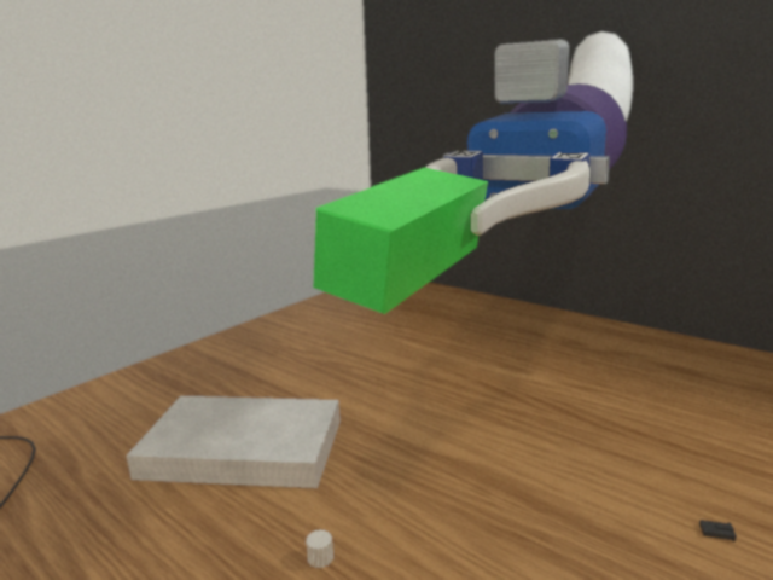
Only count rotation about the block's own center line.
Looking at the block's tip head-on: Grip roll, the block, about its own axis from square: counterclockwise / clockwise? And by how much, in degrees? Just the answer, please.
10° clockwise

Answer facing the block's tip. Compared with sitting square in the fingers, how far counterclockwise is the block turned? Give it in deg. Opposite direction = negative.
-10

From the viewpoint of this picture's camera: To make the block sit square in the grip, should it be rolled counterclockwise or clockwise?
Counterclockwise

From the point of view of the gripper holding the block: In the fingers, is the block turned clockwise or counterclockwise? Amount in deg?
10° counterclockwise
